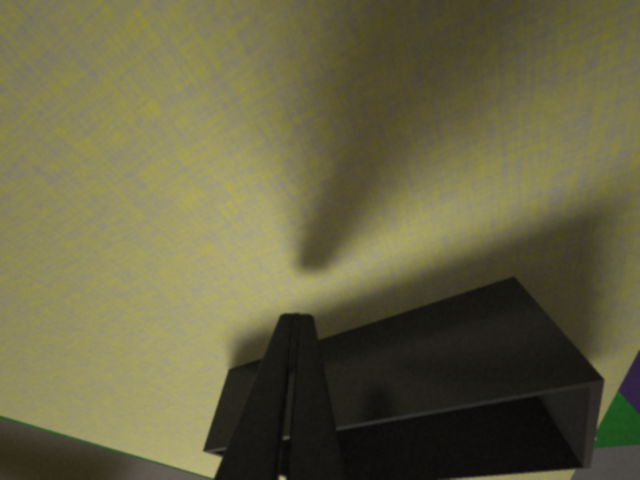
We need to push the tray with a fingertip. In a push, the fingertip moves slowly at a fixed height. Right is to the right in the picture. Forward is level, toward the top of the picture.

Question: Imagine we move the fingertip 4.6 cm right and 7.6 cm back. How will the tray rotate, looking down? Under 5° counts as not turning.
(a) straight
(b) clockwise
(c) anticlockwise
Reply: a

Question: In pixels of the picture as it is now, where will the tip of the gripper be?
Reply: [370, 385]

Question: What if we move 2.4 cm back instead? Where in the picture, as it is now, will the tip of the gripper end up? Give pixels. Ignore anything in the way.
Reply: [299, 343]

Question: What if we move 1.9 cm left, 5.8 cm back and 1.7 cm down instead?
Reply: [277, 346]
